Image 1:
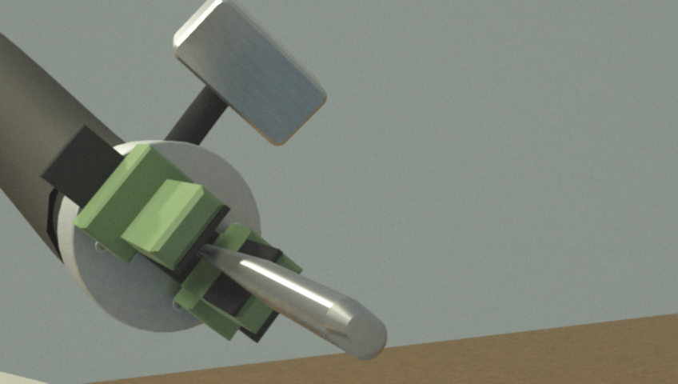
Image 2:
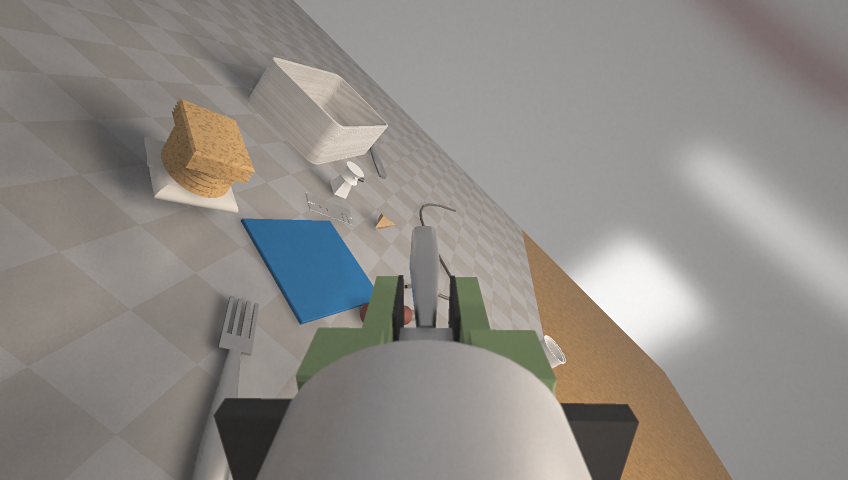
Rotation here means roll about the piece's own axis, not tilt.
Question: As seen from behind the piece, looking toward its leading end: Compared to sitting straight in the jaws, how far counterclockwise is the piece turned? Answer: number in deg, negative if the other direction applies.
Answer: 0.0
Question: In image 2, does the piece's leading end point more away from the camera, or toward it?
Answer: away
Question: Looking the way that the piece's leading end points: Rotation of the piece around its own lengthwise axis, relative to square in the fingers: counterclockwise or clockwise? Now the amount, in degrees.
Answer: 0.0 degrees
